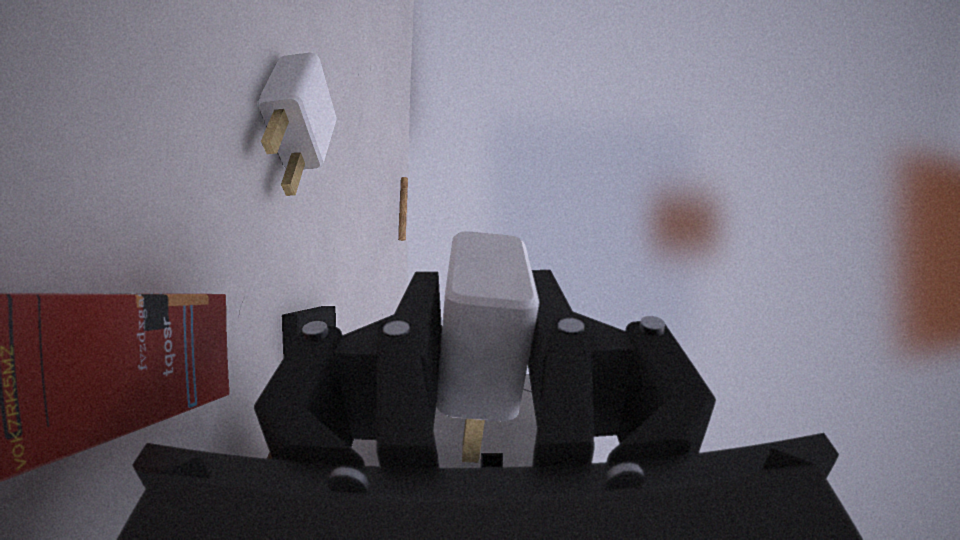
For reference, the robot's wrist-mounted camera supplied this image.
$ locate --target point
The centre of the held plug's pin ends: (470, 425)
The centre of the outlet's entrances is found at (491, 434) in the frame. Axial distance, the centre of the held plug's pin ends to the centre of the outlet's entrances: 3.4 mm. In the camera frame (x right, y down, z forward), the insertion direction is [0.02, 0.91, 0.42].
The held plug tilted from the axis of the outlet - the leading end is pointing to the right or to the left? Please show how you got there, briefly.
Leading end at (470, 425)
30 mm back along its center line: (482, 327)
If it were straight, that would be at (467, 328)
The difference has a component of 15.8 px to the right
At about 4.36 px/mm, that's 15.8 / 4.36 = 3.6 mm
Its back end leans asin(3.6 / 30) = 7° that way, so its leading end points to the left
So: Left
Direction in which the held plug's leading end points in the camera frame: [-0.10, 0.91, 0.40]
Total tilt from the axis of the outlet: 7°
